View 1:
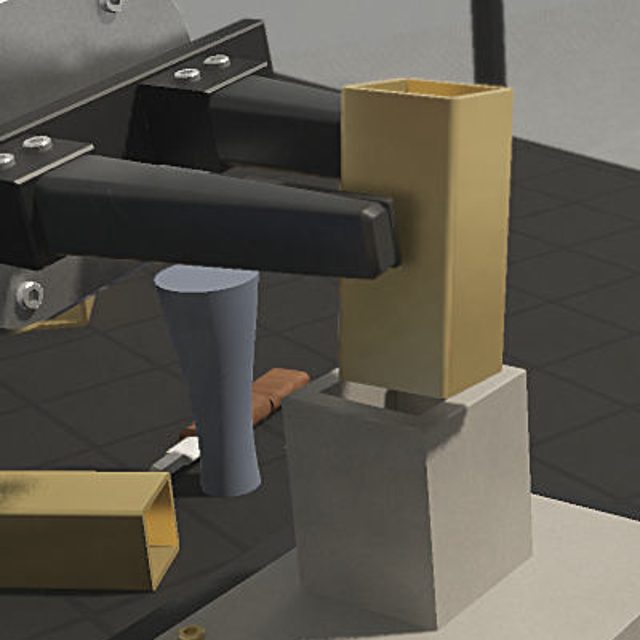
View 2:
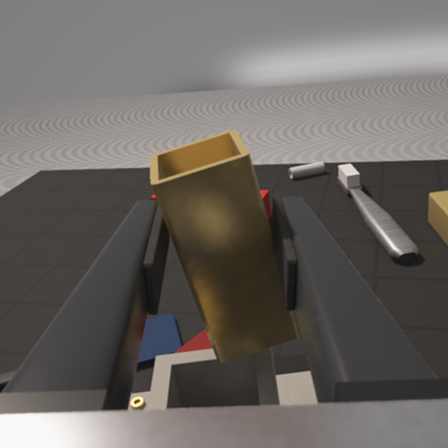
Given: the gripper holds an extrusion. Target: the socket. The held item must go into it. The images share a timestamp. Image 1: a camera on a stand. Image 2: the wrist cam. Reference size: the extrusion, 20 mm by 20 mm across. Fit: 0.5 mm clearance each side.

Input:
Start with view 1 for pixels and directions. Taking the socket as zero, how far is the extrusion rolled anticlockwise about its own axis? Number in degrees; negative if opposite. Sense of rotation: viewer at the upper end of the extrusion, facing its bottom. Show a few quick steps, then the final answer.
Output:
Across its bottom, its midline runs from [367, 364] to [477, 384]
Matched to the socket, that would run from [371, 362] to [472, 386]
So it's rolled about 7° anticlockwise
So: 7
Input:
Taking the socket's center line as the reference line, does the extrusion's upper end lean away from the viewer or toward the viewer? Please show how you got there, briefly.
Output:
If it were straight, the extrusion would be seen about 68° from end-on
It's seen about 74° from end-on
Its upper end leans 74 - 68 = 6° away from the viewer, so its bottom points toward the viewer
So: away
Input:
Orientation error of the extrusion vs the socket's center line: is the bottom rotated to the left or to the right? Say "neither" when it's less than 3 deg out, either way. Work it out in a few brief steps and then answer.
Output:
Bottom at [421, 374]
30 mm back along its center line: [426, 187]
If it were straight, that would be at [409, 192]
The difference has a component of 17.5 px to the right
At about 6.53 px/mm, that's 17.5 / 6.53 = 2.7 mm
Its upper end leans asin(2.7 / 30) = 5° that way, so its bottom points to the left
So: left
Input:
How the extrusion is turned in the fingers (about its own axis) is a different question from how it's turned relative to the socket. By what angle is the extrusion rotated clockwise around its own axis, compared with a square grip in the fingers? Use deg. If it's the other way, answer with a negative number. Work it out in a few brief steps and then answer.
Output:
Across its bottom, its midline runs from [367, 364] to [477, 384]
Square in the fingers, that would run from [371, 362] to [473, 386]
So it's rolled about 7° anticlockwise
So: -7
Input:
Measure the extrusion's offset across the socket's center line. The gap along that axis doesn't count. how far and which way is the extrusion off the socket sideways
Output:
2.7 mm right
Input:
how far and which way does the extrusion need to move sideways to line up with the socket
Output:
2.7 mm left
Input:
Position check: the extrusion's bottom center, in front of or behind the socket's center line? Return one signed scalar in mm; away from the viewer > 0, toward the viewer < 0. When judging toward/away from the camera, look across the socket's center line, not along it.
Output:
-15.8
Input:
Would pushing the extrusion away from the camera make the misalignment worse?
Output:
No
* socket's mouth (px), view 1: [405, 382]
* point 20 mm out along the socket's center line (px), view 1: [397, 271]
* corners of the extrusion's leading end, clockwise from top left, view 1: [334, 378], [398, 350], [505, 369], [446, 399]
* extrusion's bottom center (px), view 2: [252, 324]
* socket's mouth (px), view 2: [212, 390]
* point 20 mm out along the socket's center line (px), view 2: [198, 320]
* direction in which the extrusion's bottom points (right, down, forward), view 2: [0.27, 0.87, 0.41]
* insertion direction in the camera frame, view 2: [0.13, 0.90, 0.43]
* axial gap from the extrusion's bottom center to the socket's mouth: 7.8 mm
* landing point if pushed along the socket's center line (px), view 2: [255, 349]
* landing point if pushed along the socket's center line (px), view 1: [424, 418]
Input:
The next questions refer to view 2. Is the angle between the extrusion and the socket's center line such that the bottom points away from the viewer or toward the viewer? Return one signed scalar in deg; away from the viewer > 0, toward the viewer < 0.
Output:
-1
